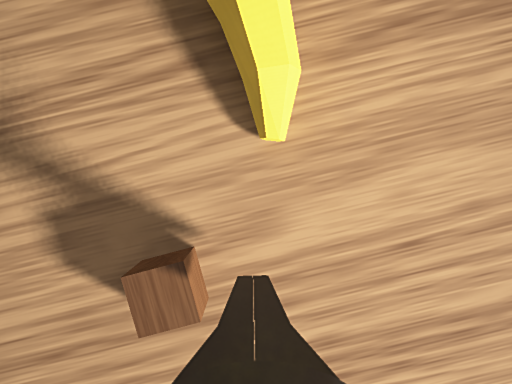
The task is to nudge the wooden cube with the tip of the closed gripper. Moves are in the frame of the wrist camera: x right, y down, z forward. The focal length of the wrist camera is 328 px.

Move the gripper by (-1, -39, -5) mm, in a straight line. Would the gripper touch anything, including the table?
No

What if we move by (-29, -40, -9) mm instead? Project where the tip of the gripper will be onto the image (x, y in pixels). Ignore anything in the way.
(182, 188)

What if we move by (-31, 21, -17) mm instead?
(174, 344)
